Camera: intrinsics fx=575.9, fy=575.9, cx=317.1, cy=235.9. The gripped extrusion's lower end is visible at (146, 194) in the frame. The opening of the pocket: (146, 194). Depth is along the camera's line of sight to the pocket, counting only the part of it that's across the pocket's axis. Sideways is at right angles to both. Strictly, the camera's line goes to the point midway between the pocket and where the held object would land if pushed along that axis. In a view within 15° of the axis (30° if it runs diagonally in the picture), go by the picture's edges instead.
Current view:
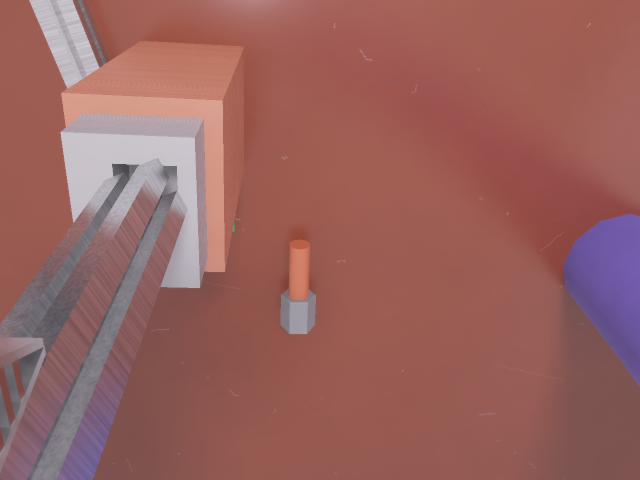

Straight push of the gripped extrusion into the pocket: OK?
No. Twist the gripped extrusion 26 degrees clockwise, as seen from its back end. Then slide it straight in.

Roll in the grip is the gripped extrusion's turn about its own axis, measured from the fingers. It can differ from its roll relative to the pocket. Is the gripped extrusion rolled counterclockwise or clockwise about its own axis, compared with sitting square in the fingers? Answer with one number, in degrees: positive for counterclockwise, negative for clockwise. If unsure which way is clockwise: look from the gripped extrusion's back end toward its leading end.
+26
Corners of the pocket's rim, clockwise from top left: (111, 163), (176, 166), (179, 223), (117, 221)
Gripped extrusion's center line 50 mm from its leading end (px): (104, 274)
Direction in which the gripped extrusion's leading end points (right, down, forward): [-0.05, -0.47, 0.88]

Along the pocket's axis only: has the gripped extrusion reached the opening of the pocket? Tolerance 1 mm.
Yes
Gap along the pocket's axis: 0.5 mm
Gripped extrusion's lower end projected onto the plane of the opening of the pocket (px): (147, 194)
